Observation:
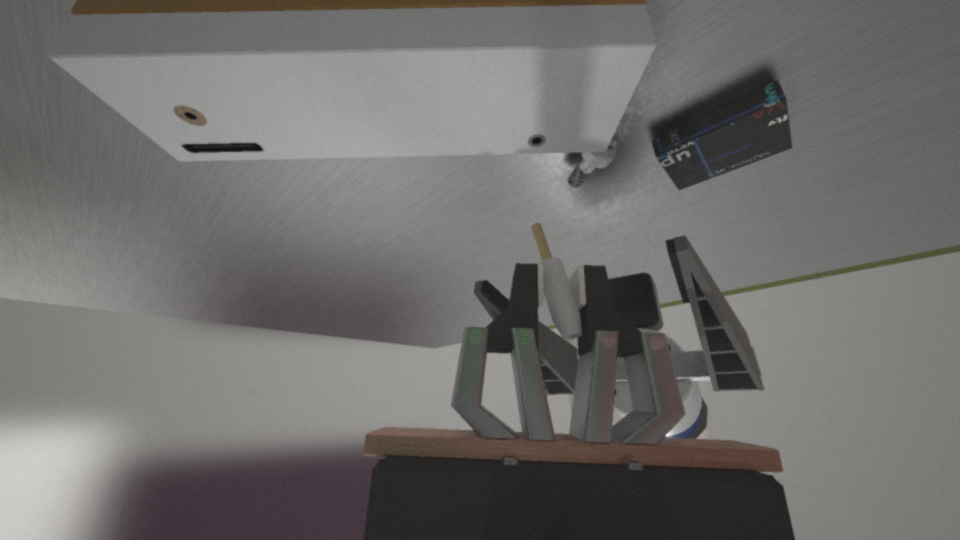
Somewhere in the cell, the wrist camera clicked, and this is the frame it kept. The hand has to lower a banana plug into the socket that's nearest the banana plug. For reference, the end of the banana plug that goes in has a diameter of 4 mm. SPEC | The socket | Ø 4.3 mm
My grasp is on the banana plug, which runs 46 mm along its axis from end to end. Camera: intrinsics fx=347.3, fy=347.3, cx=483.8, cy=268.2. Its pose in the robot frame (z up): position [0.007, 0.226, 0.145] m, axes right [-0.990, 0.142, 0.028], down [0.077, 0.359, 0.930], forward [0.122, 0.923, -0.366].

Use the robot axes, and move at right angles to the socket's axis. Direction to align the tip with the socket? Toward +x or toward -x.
-x

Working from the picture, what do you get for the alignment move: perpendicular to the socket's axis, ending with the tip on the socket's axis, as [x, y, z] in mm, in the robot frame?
[-3.4, -5.4, 0.0]

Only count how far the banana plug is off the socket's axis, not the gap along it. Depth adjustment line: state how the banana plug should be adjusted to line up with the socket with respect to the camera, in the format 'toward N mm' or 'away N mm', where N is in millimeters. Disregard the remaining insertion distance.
toward 5.2 mm

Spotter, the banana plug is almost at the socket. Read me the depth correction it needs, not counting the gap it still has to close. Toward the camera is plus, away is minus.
+5.2 mm

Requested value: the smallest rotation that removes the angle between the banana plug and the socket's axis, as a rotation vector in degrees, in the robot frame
[-5, 11, 0]

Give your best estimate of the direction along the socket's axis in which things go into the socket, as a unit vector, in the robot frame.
[0.00, 0.00, -1.00]

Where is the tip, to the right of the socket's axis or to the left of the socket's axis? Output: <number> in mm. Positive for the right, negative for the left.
-3.7

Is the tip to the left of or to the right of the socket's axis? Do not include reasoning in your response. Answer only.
Left

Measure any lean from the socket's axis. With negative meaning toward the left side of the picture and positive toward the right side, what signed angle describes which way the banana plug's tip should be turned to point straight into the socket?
+11°

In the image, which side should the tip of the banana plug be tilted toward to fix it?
Right

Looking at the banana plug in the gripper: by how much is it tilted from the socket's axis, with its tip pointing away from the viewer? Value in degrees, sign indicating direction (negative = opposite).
4

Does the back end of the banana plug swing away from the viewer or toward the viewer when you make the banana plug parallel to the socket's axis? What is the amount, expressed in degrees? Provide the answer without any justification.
Away, 4 degrees
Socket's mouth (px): [536, 140]
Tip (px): [535, 225]
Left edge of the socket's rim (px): [531, 141]
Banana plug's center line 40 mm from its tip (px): [566, 319]
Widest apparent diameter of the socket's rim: 11 px
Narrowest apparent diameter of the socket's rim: 7 px
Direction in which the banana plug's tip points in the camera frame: [-0.20, -0.87, 0.46]
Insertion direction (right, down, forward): [-0.03, -0.93, 0.37]
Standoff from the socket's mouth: 36.6 mm
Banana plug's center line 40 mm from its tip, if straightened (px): [545, 325]
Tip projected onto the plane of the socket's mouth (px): [528, 150]
